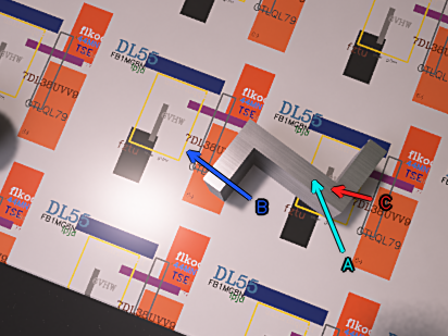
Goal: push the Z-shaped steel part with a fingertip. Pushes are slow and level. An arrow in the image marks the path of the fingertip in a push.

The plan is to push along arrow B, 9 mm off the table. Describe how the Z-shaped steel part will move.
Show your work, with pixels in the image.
The push goes from (249, 198) to (189, 152).
In the image, it goes mostly left.
The center of mass is at (292, 173).
The push's line passes below the center of mass.
Pushing left, below the center of mass, turns it clockwise.
Answer: It slides, and turns clockwise by about 30° (seen from above).
